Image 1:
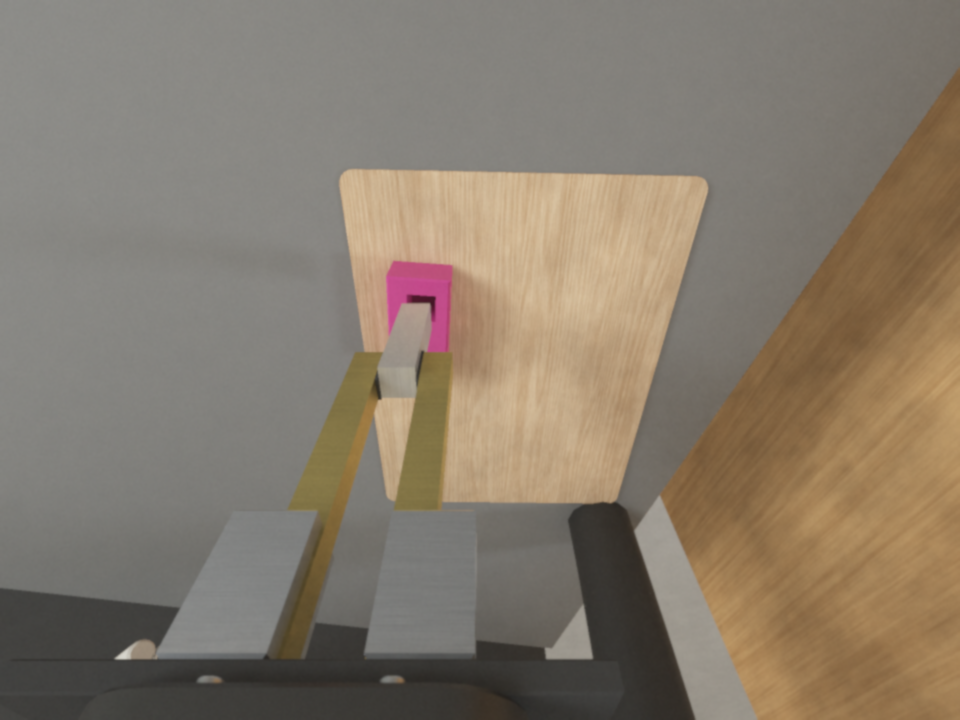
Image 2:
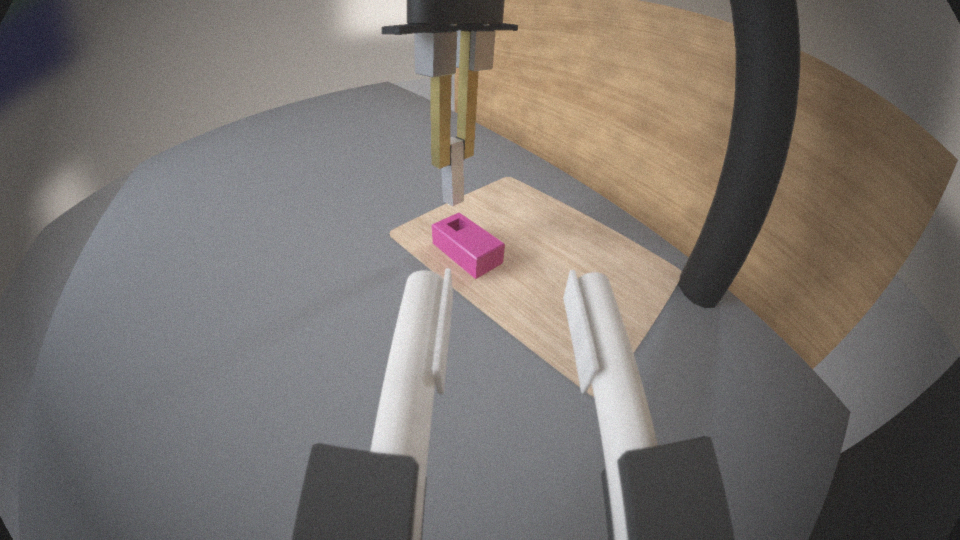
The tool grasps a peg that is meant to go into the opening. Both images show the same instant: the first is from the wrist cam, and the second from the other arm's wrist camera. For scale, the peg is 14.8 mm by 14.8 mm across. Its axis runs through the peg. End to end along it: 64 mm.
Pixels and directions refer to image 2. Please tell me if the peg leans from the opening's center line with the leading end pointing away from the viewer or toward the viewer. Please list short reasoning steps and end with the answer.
If it were straight, the peg would be seen about 58° from end-on
It's seen about 60° from end-on
Its tail end leans 60 - 58 = 2° away from the viewer, so its leading end points toward the viewer
=> Toward

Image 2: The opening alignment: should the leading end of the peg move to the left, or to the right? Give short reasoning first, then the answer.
Leading end at [453, 201], opening at [457, 224]
Gap along the axis ≈ 24.4 mm
Pushed straight in, it lands at [453, 221]
Its miss has a component of 4.0 px to the left
Scale that way ≈ 0.97 px/mm
Offset = 4.0 / 0.97 = 4.1 mm
=> Right

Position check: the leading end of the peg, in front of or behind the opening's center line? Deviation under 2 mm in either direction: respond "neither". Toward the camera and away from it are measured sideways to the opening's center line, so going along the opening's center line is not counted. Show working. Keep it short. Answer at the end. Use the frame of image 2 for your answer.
Image 2: leading end at [453, 201], opening at [457, 224]
Image 1: leading end at [417, 316], opening at [421, 308]
Let g be the gap along the axis, d the offset away from image 2's camera, and s the offset to the right in image 2
s ≈ -4.1 mm
In image 2 it looks 23.4 mm out along the axis: 0.81 g + 0.58 d = 23.4
In image 1 it looks 4.7 mm out along the axis: 0.46 g - 0.8 d + 0.38 s = 4.7
Solving: g = 24.4 mm, d = 6.2 mm
=> Behind

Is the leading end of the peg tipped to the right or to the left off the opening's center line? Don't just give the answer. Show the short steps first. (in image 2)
Leading end at [453, 201]
50 mm back along its center line: [451, 154]
If it were straight, that would be at [453, 155]
The difference has a component of 1.5 px to the left
At about 1.1 px/mm, that's 1.5 / 1.1 = 1.4 mm
Its tail end leans asin(1.4 / 50) = 2° that way, so its leading end points to the right
=> Right
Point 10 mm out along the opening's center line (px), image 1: [419, 316]
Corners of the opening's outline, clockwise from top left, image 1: [406, 294], [435, 296], [435, 322], [407, 320]
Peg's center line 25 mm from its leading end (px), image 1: [410, 338]
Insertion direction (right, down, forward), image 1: [0.00, -0.55, 0.84]
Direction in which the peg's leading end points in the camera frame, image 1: [-0.01, -0.51, 0.86]
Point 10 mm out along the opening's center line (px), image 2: [457, 216]
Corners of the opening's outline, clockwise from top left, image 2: [446, 223], [459, 217], [469, 225], [456, 231]
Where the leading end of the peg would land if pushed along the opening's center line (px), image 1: [422, 297]
